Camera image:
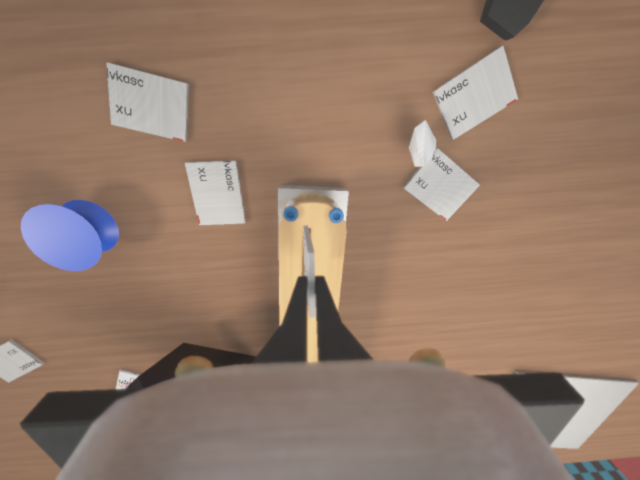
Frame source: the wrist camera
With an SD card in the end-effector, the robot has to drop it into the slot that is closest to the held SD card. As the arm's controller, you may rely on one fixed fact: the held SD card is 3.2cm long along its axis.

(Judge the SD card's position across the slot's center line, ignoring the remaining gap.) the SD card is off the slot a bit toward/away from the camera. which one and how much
toward, 5.0 mm
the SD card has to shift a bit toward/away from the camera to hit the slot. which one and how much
away, 5.0 mm
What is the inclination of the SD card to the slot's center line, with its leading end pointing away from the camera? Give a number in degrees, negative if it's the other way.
5
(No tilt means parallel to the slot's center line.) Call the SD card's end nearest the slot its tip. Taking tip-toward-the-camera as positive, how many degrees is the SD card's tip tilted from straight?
-5 degrees
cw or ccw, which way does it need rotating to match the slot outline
cw
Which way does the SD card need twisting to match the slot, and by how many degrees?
Clockwise, 3°
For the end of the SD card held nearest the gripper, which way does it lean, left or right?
right
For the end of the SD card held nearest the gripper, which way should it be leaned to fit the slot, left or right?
left
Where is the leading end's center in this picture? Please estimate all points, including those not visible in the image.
(306, 251)
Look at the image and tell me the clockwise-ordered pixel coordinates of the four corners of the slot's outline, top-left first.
(303, 228), (311, 228), (309, 276), (301, 276)
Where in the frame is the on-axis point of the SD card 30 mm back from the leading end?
(311, 283)
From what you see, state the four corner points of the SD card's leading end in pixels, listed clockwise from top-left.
(303, 225), (307, 225), (309, 275), (304, 276)
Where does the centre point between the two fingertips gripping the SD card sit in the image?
(311, 279)
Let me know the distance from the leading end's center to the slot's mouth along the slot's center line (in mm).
7.7 mm
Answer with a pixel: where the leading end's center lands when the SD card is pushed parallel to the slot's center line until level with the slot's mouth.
(306, 244)
